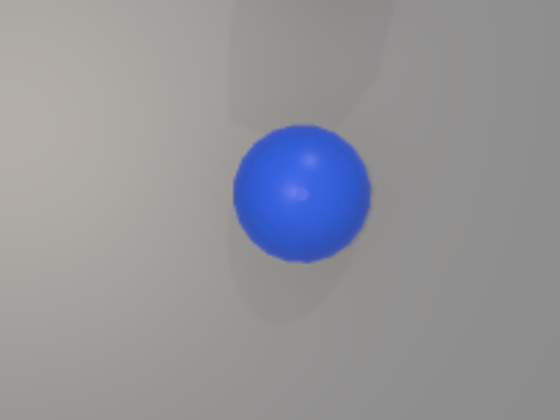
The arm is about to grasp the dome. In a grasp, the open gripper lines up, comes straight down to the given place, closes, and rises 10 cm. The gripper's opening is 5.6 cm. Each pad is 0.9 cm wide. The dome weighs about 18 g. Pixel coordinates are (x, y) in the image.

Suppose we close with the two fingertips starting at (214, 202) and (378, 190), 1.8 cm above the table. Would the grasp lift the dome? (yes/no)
no
